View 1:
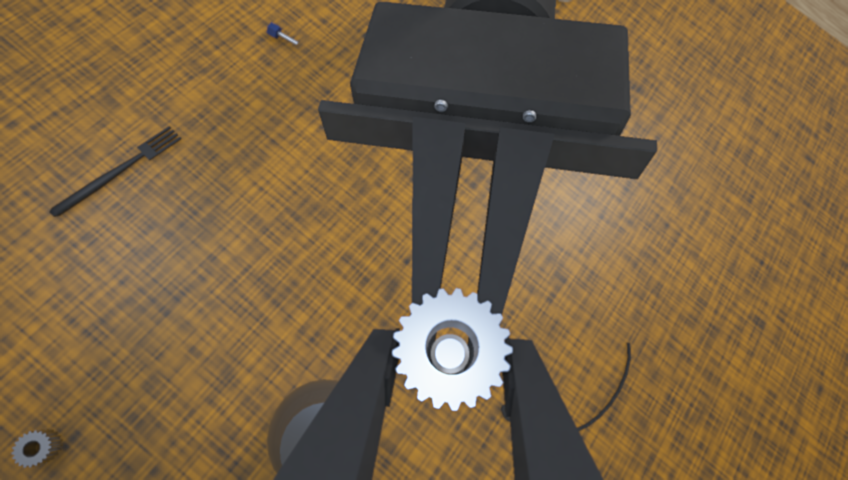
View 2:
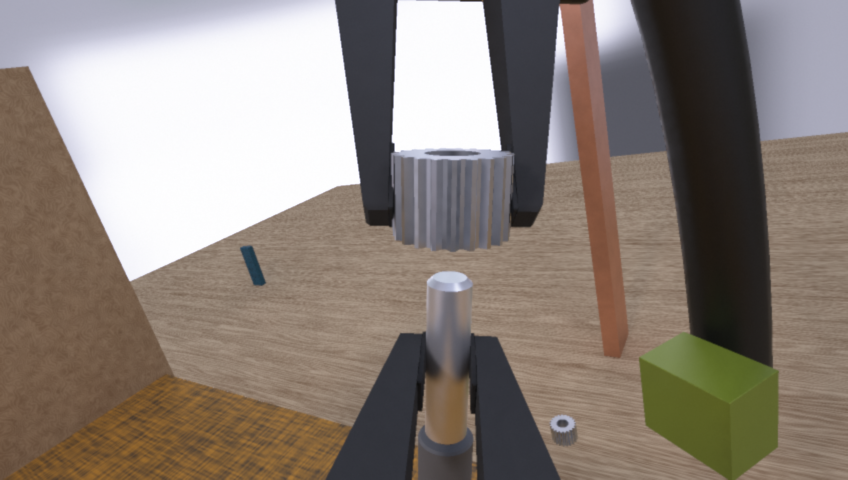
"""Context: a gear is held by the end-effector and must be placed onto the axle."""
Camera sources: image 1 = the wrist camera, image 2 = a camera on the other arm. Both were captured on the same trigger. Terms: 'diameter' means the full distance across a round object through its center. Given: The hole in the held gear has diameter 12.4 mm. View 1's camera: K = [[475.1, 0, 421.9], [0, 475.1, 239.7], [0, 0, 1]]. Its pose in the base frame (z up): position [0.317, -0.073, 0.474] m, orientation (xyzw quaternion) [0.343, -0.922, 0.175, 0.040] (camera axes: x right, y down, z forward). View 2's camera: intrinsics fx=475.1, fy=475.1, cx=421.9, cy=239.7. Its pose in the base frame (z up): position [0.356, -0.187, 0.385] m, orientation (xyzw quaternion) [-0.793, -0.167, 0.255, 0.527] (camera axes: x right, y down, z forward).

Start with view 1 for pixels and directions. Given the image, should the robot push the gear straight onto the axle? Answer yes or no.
Yes. It's lined up and straight, so slide it straight on.
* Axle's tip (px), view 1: [450, 353]
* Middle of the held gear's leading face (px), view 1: [450, 351]
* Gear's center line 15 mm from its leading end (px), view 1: [451, 347]
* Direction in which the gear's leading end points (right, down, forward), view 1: [0.04, 0.28, 0.96]
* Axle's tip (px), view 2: [449, 277]
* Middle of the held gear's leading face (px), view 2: [450, 234]
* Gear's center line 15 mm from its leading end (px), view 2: [452, 169]
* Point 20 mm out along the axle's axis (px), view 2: [452, 193]
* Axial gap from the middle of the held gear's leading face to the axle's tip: 10.4 mm
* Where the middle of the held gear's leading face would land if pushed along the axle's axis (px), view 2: [449, 277]
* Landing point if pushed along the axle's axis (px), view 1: [450, 353]
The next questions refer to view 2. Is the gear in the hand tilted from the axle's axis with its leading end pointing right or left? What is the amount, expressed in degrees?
Right, 0.5°
